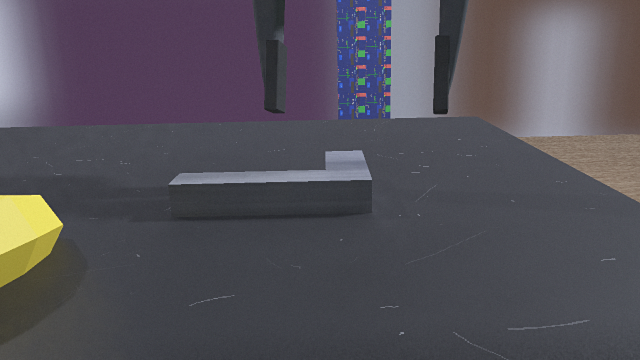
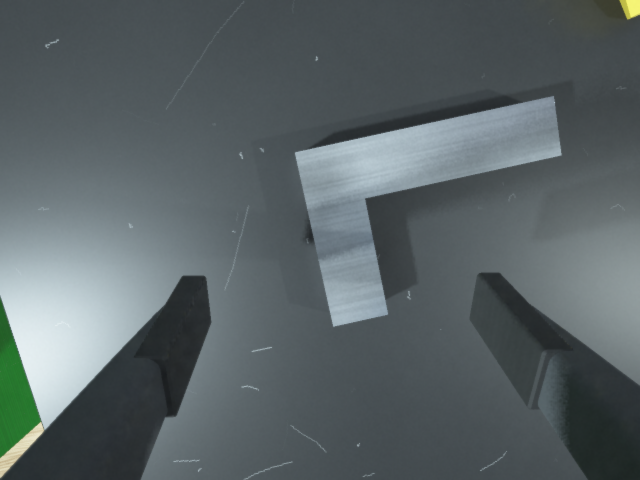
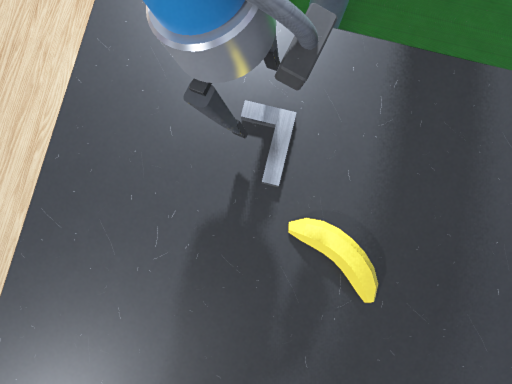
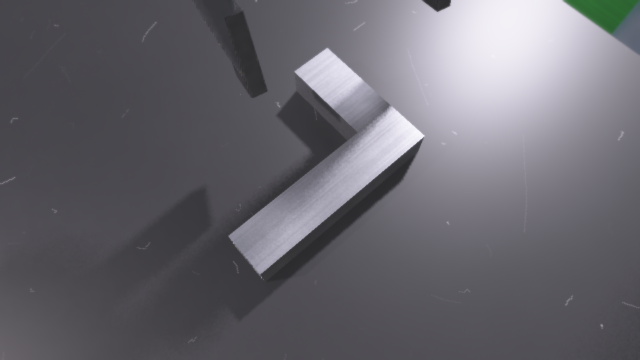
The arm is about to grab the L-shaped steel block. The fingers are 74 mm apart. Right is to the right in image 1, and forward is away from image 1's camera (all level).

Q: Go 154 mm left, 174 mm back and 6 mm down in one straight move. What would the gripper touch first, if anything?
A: Nothing
